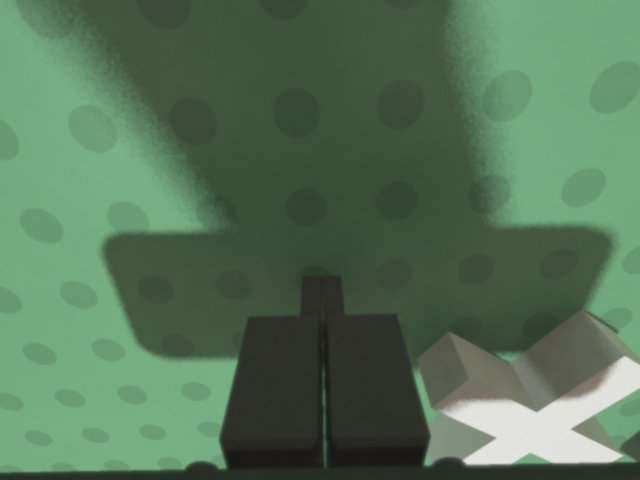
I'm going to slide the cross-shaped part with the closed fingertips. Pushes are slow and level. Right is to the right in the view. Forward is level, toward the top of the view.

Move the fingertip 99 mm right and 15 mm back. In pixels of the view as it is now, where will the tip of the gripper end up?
[627, 337]

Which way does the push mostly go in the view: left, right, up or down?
right

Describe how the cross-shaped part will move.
It slides, and turns clockwise by about 45° (seen from above).
